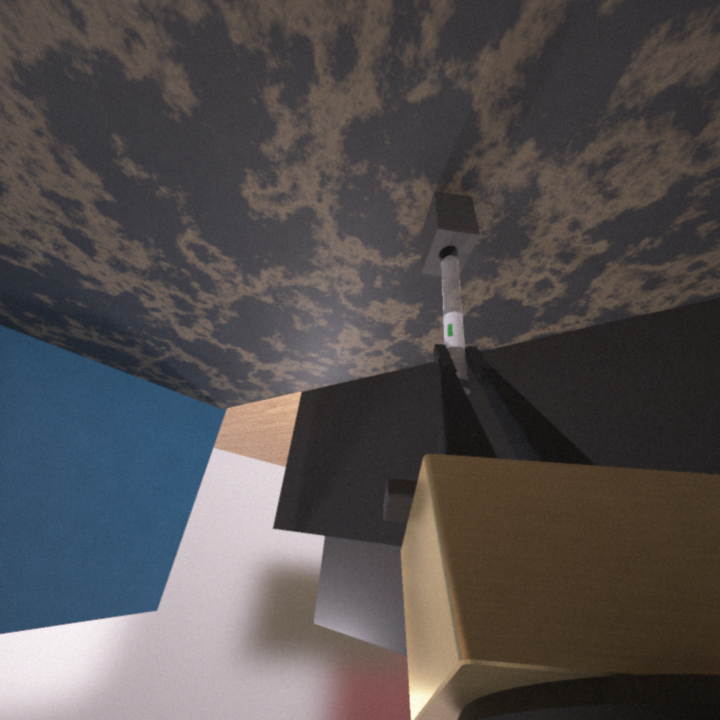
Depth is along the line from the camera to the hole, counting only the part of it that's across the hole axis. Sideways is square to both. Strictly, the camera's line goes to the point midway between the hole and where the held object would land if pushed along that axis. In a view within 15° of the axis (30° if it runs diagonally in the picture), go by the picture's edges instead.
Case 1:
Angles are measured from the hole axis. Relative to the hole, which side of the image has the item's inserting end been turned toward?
Right

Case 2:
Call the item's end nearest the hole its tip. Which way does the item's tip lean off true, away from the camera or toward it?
Toward

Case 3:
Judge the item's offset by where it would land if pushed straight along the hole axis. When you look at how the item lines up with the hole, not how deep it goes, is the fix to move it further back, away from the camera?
No
